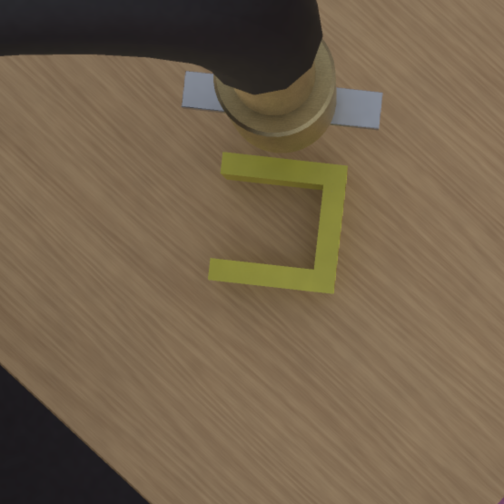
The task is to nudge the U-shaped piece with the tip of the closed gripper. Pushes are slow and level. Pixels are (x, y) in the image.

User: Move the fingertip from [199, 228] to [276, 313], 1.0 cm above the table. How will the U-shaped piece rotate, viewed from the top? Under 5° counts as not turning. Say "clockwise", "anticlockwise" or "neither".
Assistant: anticlockwise
